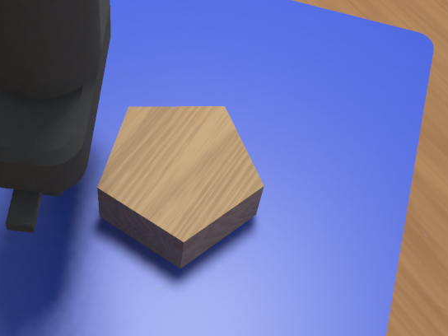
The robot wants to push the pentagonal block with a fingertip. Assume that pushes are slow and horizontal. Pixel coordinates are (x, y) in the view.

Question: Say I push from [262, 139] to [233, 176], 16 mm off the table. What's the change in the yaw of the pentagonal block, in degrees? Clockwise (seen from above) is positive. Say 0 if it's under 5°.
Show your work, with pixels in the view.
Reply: In the view, it goes mostly down.
The center of mass is at [178, 178].
The push's line passes right of the center of mass.
Pushing down, right of the center of mass, turns it clockwise.
Answer: 25
